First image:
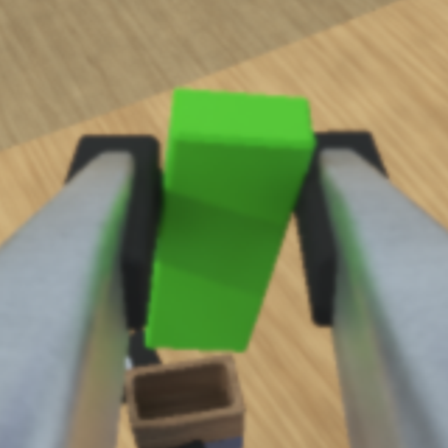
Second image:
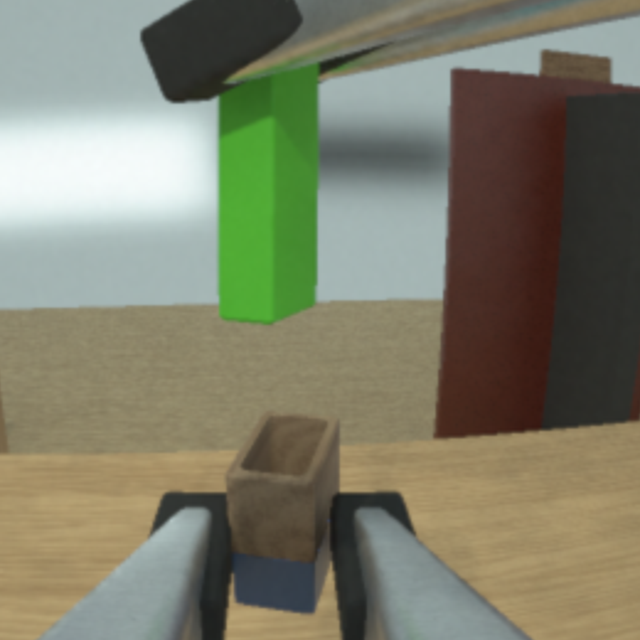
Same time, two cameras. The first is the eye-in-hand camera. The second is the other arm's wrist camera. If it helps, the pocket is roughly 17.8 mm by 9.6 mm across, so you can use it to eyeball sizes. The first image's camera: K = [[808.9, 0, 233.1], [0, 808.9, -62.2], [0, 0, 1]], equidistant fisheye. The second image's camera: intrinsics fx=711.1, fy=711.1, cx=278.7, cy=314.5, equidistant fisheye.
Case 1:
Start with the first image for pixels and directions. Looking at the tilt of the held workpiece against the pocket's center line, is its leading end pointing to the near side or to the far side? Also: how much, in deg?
near side, 1°
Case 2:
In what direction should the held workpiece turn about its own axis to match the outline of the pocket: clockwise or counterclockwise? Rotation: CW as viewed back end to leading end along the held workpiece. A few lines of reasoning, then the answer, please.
Across its leading end, its midline runs from [150, 327] to [242, 332]
Matched to the pocket, that would run from [150, 334] to [241, 325]
So it's rolled about 10° clockwise
So: counterclockwise
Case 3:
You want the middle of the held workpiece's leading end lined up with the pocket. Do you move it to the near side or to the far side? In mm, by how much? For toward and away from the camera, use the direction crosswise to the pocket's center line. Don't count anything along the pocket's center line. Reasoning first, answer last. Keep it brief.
The first image: leading end at [196, 330], pocket at [182, 391]
The second image: leading end at [270, 313], pocket at [286, 443]
Let g be the gap along the axis, d the offset away from the first image's camera, and s the offset to the right in the first image
s ≈ 3.2 mm
In the first image it looks 10.1 mm out along the axis: 0.38 g + 0.92 d - 0.03 s = 10.1
In the second image it looks 18.6 mm out along the axis: 0.88 g + 0.16 d + 0.45 s = 18.6
Solving: g = 18.9 mm, d = 3.3 mm
So: near side, 3.3 mm
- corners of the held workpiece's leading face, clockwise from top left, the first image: [150, 309], [241, 314], [242, 350], [149, 346]
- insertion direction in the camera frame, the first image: [-0.01, 0.81, 0.58]
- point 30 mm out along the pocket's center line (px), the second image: [281, 243]
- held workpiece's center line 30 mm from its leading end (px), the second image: [271, 102]
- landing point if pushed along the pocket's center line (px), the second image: [273, 430]
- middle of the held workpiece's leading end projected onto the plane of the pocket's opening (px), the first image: [199, 374]
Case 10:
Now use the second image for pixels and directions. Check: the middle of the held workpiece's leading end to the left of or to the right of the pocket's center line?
left
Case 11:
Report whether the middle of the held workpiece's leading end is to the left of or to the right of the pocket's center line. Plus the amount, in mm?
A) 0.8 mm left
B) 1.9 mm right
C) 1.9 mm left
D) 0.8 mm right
C
